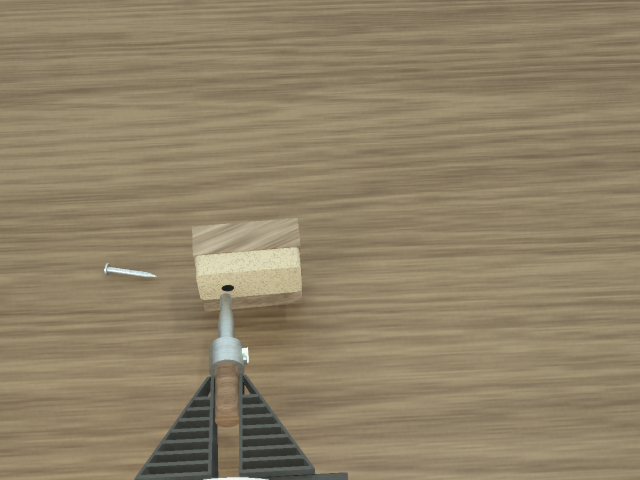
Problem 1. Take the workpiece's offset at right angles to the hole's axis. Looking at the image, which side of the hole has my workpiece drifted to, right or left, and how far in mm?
Left, 1 mm

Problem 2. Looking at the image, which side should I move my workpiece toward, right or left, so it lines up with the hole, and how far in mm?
Right, 1 mm

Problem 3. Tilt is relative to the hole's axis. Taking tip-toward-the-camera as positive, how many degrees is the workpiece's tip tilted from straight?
-13 degrees

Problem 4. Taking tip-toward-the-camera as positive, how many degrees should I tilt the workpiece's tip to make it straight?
13 degrees

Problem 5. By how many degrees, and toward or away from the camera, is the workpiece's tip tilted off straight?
13 degrees, away from the camera.
